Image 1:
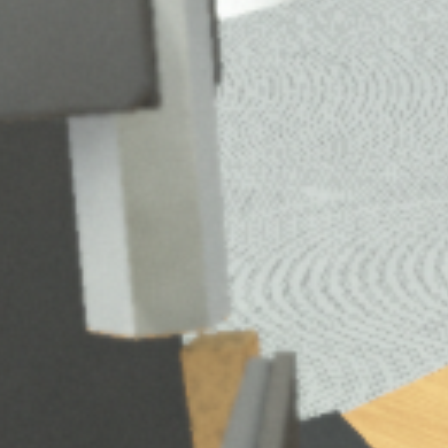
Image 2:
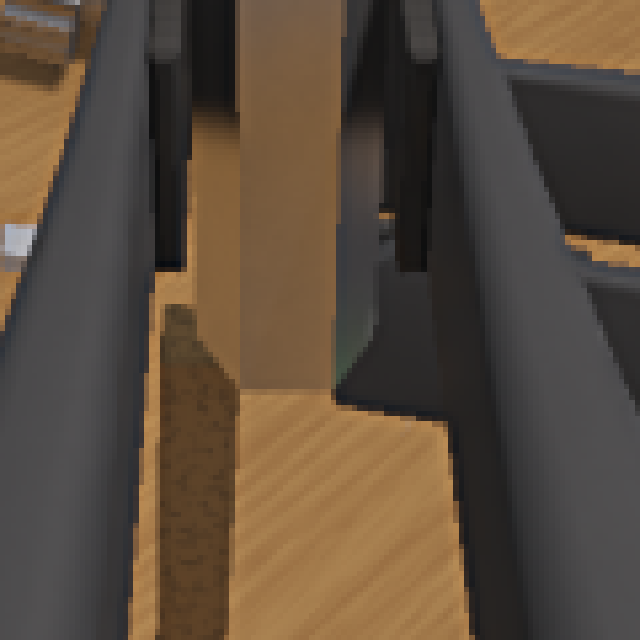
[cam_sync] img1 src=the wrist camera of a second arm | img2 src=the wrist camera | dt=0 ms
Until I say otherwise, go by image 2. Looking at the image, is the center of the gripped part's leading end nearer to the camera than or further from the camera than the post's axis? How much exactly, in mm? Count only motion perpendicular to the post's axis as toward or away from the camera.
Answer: 3.1 mm nearer
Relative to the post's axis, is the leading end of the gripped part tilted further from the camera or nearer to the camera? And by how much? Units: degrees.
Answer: 3° nearer
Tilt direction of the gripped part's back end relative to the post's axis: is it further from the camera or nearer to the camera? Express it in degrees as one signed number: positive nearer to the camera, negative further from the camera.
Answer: -3
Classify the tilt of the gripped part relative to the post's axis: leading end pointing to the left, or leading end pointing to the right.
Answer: Right
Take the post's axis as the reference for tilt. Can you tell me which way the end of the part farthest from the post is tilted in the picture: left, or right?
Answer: Left
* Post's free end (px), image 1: (219, 337)
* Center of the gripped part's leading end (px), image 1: (160, 324)
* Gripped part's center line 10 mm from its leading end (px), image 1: (152, 219)
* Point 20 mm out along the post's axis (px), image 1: (190, 135)
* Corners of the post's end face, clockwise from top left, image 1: (178, 347), (198, 332), (258, 328), (240, 343)
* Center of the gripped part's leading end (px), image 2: (285, 337)
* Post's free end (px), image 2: (201, 331)
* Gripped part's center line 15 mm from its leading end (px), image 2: (286, 184)
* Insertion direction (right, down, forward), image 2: [-0.04, 0.83, 0.56]
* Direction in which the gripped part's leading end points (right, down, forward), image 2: [0.00, 0.86, 0.51]
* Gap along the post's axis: 3.1 mm
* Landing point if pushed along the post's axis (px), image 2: (283, 365)
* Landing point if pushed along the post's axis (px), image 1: (165, 356)
